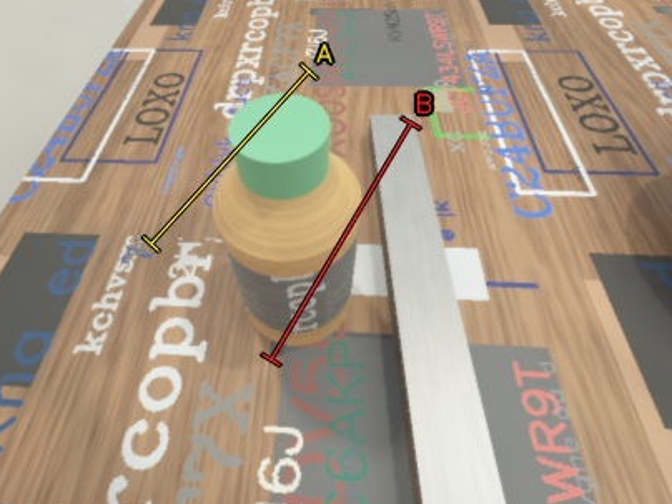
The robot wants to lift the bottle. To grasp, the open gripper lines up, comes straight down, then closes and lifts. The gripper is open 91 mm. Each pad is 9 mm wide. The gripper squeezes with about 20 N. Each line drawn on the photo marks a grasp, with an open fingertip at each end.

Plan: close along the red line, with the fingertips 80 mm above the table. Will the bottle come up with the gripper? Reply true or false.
false
